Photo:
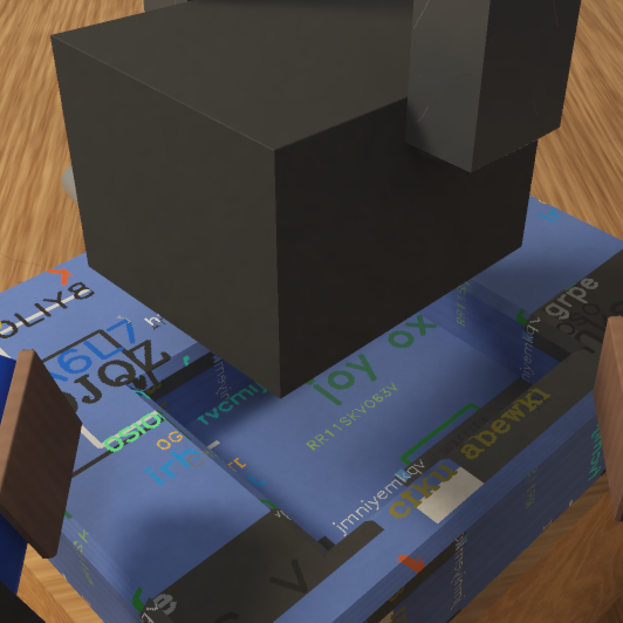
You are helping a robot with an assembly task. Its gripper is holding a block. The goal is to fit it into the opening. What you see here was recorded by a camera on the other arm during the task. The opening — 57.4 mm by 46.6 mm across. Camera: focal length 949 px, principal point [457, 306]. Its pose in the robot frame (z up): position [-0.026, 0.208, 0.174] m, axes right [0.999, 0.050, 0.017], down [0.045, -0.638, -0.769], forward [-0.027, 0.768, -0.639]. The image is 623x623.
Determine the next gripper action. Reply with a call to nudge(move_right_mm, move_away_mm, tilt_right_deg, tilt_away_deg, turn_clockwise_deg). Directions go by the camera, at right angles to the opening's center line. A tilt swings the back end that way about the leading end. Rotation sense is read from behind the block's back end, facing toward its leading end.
nudge(6.0, 4.3, -5, -3, 3)
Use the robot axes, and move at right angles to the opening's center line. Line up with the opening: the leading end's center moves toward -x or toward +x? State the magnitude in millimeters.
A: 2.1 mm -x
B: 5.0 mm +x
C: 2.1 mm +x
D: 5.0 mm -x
B
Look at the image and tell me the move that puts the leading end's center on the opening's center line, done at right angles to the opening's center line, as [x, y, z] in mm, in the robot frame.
[5.0, 5.4, 0.0]
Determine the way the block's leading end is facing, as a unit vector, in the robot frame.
[-0.07, -0.07, -1.00]
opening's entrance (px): [362, 364]
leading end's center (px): [316, 256]
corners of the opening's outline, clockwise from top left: [140, 383], [387, 238], [572, 345], [327, 543]
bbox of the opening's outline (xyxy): [140, 238, 572, 543]
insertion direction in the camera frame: [-0.02, 0.77, 0.64]
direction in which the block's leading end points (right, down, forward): [-0.09, 0.80, 0.59]
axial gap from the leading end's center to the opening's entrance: 26.8 mm
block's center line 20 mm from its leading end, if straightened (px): [304, 138]
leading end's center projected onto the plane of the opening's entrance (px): [328, 385]
